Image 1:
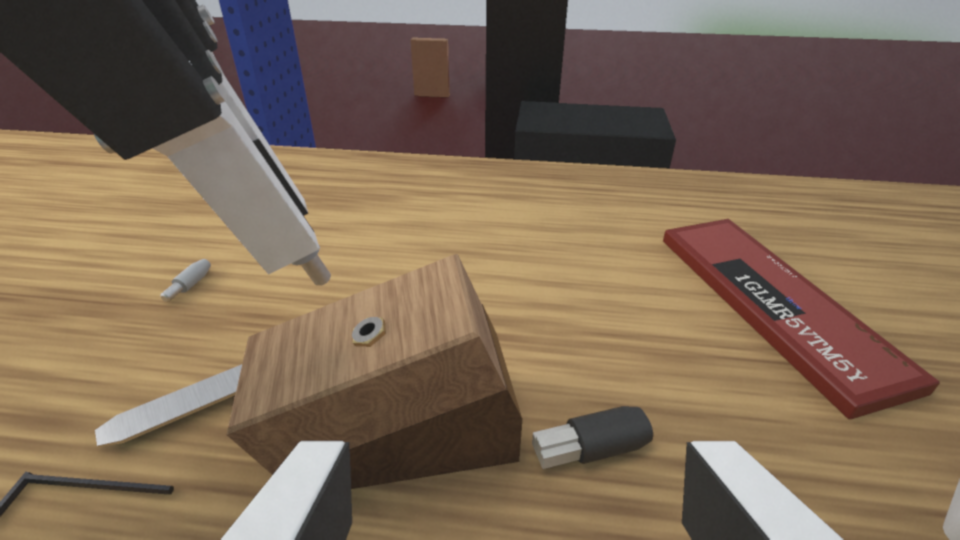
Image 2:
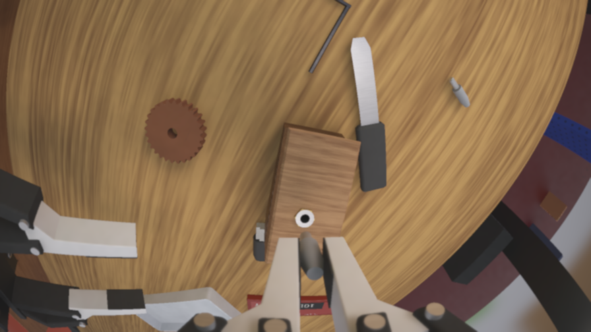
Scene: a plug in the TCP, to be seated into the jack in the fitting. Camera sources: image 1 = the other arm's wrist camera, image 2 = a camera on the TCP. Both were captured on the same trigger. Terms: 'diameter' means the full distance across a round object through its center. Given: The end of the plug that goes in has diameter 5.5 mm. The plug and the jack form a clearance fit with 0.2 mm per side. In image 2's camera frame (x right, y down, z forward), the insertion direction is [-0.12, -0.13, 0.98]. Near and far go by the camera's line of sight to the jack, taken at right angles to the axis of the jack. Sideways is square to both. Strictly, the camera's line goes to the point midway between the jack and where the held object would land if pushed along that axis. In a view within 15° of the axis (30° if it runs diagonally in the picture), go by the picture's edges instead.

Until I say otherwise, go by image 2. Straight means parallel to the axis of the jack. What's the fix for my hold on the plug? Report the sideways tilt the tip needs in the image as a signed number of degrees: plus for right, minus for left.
-3°
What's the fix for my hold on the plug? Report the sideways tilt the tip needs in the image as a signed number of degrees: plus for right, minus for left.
-3°
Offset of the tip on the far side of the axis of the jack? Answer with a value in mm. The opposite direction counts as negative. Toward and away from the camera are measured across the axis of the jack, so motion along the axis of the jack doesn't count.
-3
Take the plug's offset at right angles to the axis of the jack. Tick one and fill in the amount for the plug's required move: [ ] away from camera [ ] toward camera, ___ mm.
Away from camera, 3 mm
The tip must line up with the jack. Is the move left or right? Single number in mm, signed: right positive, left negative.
3
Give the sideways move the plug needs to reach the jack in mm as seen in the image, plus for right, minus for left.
+3 mm
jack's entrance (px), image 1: (367, 329)
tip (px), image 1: (323, 280)
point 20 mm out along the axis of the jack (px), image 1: (337, 286)
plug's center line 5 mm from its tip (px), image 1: (315, 268)
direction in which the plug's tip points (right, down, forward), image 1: [0.30, 0.70, 0.65]
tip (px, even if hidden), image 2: (305, 235)
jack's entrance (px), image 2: (305, 218)
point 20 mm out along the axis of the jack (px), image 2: (311, 232)
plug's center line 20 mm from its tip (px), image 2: (310, 257)
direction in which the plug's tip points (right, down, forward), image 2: [-0.07, -0.15, 0.99]
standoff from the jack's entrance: 27 mm
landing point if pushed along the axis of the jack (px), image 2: (297, 216)
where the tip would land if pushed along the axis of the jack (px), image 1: (365, 339)
